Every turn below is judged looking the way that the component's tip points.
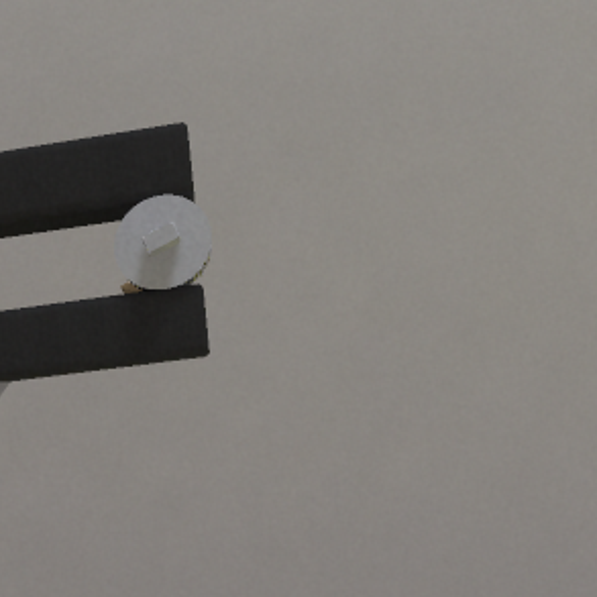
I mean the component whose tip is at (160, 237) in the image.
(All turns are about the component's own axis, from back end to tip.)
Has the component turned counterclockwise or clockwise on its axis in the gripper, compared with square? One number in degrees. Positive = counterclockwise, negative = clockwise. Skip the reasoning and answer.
-19
